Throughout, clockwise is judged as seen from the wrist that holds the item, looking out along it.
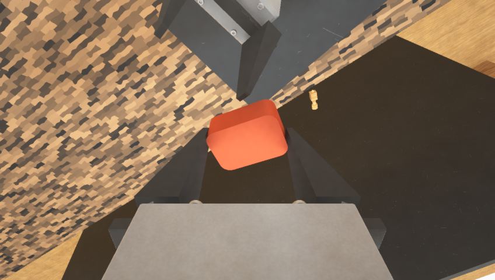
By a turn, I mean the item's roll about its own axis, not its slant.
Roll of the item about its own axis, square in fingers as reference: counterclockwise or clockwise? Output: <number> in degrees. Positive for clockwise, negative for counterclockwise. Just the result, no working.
-22
